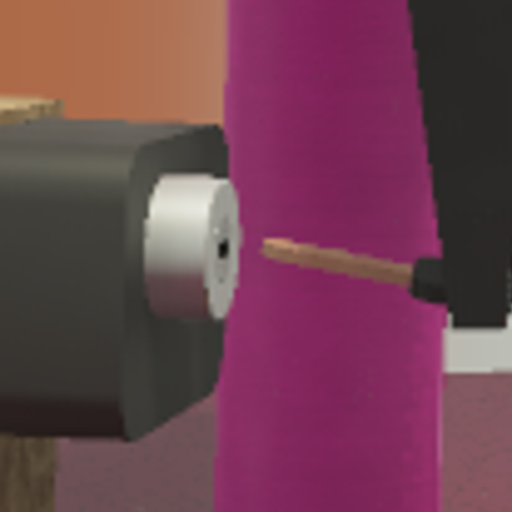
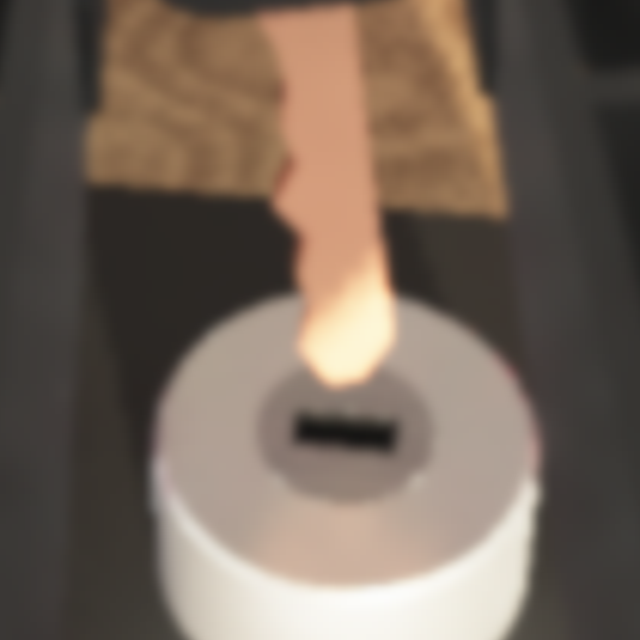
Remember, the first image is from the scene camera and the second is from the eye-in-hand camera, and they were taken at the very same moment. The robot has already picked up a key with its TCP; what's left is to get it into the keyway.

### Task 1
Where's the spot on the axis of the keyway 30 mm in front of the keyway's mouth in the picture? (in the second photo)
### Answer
(355, 116)

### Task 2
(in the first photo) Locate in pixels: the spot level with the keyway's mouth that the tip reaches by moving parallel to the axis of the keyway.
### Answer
(223, 243)

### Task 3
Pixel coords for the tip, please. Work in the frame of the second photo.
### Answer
(344, 367)

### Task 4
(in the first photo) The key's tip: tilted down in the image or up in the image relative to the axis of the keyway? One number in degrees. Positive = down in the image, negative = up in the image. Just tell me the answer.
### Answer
-9

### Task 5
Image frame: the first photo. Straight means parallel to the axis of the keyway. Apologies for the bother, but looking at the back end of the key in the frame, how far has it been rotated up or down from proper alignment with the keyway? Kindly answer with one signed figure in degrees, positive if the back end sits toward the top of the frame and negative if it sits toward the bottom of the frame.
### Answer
-9°

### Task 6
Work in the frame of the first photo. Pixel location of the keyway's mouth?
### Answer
(223, 249)

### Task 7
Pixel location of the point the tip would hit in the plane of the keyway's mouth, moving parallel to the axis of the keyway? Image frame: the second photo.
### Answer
(341, 443)

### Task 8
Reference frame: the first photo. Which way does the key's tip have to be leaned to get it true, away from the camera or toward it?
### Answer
Away

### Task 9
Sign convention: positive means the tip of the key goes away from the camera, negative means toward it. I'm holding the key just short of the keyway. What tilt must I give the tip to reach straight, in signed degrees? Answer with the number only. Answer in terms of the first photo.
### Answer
9

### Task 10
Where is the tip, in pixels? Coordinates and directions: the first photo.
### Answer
(263, 245)

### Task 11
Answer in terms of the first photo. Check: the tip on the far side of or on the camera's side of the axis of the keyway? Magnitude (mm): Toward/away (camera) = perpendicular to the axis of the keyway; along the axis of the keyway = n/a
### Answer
0 mm

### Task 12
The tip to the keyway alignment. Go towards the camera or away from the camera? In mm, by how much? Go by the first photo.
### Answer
0 mm

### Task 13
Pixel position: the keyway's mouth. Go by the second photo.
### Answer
(345, 431)

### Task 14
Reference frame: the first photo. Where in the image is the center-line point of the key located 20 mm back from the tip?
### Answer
(364, 265)

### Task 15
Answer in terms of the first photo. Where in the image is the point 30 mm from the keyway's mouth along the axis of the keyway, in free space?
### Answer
(375, 256)
